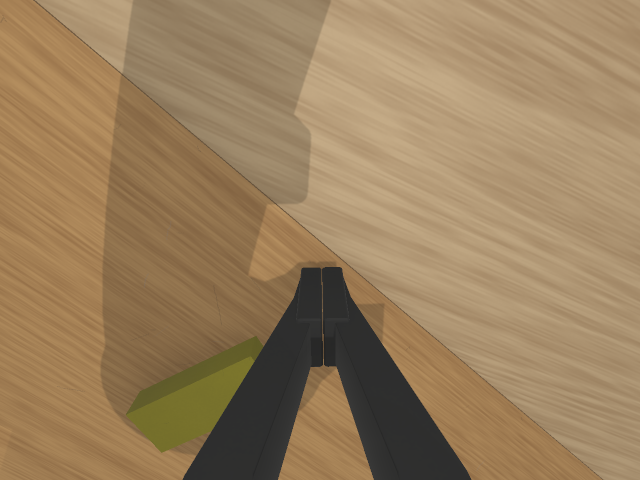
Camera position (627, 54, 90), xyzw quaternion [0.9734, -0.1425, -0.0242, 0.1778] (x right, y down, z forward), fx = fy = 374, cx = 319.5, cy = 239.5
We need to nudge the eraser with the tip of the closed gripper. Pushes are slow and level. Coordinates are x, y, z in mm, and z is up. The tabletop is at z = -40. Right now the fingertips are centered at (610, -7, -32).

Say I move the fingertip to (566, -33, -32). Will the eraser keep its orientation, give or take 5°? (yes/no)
yes
